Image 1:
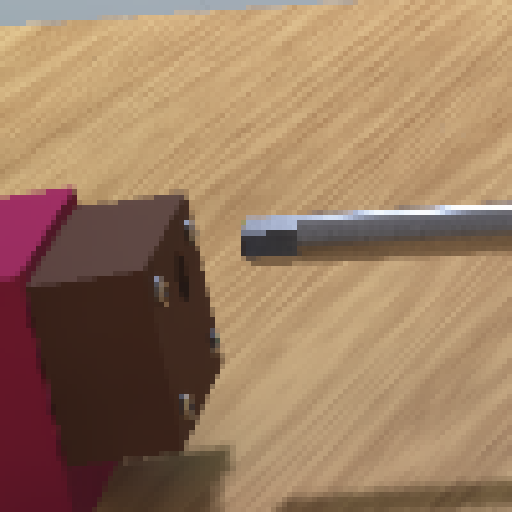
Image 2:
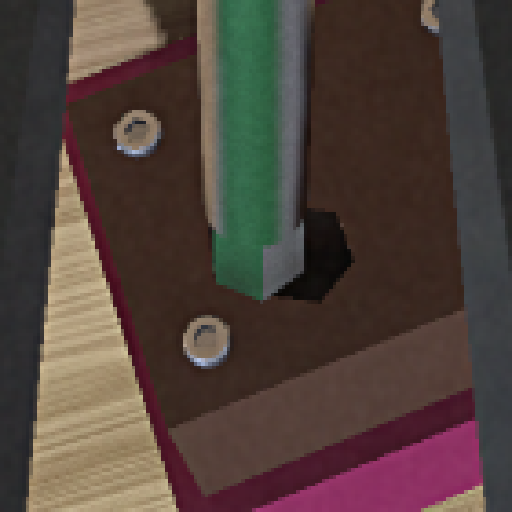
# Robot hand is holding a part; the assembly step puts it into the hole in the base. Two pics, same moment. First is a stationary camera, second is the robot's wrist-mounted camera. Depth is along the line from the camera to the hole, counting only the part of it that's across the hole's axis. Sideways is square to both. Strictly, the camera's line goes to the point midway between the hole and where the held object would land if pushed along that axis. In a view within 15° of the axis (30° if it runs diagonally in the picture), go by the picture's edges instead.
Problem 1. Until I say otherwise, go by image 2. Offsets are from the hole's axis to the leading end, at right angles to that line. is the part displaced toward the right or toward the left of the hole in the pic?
toward the left
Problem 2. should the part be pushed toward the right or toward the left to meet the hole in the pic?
toward the right
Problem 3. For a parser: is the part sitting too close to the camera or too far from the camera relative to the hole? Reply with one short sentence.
It is too close to the camera.
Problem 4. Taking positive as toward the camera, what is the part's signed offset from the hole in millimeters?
+3.0 mm
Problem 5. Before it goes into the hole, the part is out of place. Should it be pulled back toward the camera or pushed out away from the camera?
Pushed out
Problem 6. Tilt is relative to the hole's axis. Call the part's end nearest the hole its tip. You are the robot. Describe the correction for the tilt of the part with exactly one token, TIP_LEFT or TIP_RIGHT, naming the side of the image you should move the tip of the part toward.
TIP_RIGHT
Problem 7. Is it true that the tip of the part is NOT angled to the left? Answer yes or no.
no
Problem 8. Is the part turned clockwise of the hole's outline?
Yes.
